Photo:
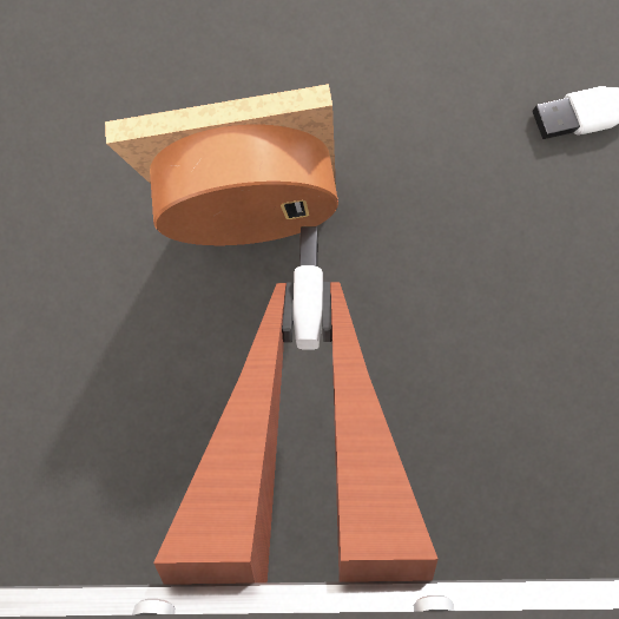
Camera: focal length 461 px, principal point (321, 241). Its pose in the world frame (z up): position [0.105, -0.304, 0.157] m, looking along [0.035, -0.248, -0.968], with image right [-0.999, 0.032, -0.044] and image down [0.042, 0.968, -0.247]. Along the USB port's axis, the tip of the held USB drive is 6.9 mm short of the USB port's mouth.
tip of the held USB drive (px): (309, 236)
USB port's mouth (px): (295, 210)
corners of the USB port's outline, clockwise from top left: (283, 204), (302, 201), (306, 215), (289, 218)
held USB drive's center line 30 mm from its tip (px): (307, 343)
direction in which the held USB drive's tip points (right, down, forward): [0.01, -0.90, 0.43]
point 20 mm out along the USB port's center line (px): (306, 281)
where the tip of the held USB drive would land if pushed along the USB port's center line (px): (305, 212)
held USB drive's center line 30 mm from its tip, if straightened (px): (327, 344)
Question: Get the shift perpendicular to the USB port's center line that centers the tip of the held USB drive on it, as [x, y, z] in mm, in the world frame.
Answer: [2.6, 0.3, 3.9]
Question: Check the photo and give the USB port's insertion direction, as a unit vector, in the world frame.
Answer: [0.13, -0.99, 0.00]
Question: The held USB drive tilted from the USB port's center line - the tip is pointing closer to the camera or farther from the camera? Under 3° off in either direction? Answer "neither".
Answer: farther
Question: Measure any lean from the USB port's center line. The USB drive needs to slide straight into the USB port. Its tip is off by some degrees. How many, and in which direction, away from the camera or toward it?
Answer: 11 degrees, away from the camera.
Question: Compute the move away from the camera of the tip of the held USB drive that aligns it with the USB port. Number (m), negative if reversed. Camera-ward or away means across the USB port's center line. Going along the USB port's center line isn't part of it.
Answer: -0.0038
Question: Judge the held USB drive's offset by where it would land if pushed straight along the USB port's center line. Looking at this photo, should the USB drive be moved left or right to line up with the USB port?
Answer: It should be moved left.
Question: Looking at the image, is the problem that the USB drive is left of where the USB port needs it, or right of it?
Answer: It's right of it.
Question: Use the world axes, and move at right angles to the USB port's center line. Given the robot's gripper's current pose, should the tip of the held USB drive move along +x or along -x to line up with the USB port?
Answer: +x
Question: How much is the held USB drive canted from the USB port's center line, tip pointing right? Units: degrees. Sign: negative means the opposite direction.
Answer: 9
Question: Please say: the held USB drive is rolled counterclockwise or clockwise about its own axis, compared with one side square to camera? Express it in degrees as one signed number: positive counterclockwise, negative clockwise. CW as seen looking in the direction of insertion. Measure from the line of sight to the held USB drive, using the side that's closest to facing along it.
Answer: 3
